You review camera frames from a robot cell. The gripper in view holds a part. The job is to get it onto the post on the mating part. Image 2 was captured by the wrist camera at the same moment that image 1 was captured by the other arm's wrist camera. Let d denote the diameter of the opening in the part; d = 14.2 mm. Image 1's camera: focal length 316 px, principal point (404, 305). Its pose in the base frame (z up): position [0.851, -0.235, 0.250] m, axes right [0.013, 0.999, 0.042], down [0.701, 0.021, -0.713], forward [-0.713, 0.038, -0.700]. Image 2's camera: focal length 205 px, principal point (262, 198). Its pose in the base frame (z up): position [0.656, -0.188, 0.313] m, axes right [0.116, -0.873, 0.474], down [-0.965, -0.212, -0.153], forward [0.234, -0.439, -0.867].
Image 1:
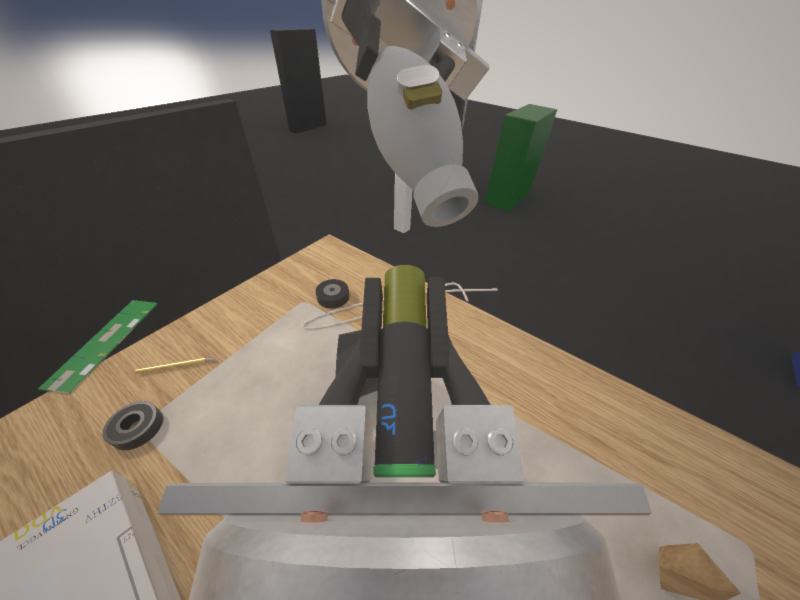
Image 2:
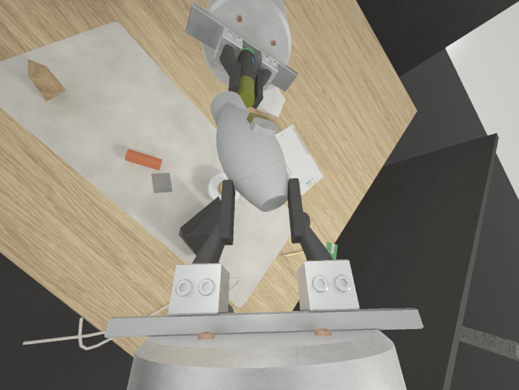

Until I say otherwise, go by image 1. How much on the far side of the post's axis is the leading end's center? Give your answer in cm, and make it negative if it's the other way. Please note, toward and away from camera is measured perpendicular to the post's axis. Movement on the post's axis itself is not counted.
-0.46

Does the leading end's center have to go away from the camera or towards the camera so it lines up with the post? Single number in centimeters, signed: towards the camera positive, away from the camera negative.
-0.46

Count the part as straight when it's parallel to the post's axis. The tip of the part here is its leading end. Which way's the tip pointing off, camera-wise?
Away from the camera.

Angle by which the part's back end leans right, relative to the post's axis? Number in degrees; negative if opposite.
-16

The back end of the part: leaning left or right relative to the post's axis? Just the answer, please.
left
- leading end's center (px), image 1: (450, 209)
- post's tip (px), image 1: (404, 276)
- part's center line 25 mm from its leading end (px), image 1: (428, 156)
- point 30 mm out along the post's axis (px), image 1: (404, 213)
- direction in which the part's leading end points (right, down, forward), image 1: [0.30, 0.91, -0.29]
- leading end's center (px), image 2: (226, 106)
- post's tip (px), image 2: (245, 100)
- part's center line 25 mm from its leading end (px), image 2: (239, 132)
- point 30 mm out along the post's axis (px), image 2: (245, 128)
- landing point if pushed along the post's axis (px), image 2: (228, 83)
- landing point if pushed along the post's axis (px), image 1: (455, 266)

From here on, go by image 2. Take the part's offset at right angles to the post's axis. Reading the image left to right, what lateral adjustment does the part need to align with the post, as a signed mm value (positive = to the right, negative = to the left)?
+13.1 mm
